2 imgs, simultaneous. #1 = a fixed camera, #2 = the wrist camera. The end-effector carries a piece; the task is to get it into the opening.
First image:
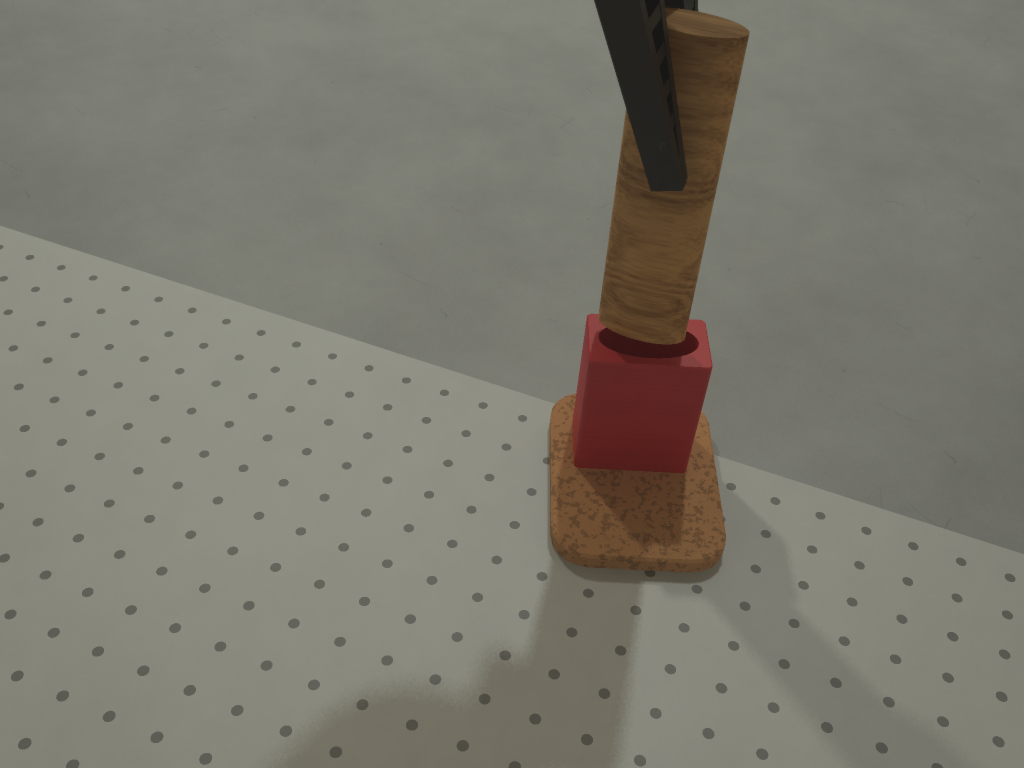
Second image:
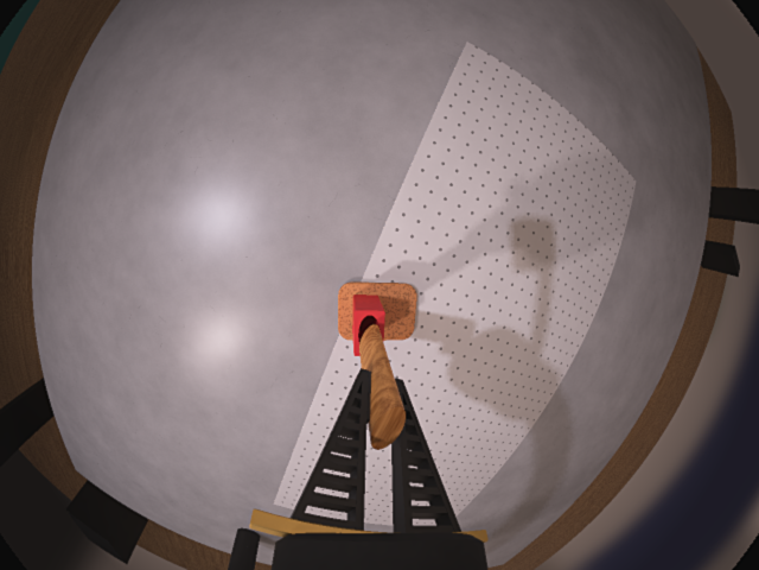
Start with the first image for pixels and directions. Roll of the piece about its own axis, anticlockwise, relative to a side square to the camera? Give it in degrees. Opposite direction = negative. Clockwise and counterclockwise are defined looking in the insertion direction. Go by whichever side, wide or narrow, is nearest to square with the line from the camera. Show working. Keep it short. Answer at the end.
Across its leading end, its midline runs from [599, 315] to [683, 338]
Square to the camera, that would run from [598, 319] to [684, 334]
So it's rolled about 9° clockwise
So: -9
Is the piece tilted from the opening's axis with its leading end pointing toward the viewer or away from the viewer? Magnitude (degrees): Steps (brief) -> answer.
If it were straight, the piece would be seen about 50° from end-on
It's seen about 50° from end-on
Its rear end leans 50 - 50 = 0°
So: 0 degrees
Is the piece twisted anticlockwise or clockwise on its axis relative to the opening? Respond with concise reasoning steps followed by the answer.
Across its leading end, its midline runs from [599, 315] to [683, 338]
Matched to the opening, that would run from [597, 324] to [684, 329]
So it's rolled about 19° clockwise
So: Clockwise
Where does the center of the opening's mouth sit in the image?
[648, 340]
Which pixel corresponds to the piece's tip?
[641, 327]
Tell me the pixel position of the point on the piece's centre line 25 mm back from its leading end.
[652, 259]
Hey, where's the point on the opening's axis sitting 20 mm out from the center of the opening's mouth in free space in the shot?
[658, 287]
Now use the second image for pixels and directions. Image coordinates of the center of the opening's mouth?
[369, 334]
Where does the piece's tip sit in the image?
[369, 340]
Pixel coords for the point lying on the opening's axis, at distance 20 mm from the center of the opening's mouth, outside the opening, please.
[371, 345]
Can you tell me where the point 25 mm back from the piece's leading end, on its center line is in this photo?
[372, 356]
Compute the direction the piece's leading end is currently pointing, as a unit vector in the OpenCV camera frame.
[-0.11, -0.23, 0.97]
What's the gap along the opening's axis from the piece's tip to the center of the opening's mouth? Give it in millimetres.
4.8 mm
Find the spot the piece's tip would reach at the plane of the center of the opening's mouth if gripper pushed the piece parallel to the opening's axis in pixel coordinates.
[368, 338]
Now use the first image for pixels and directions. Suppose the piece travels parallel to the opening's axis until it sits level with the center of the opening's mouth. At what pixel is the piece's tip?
[639, 339]
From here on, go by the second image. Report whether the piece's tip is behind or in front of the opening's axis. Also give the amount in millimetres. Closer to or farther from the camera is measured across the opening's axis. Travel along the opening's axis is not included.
2.8 mm behind
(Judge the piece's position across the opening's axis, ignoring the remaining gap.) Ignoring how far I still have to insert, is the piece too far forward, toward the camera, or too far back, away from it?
It's too far back.
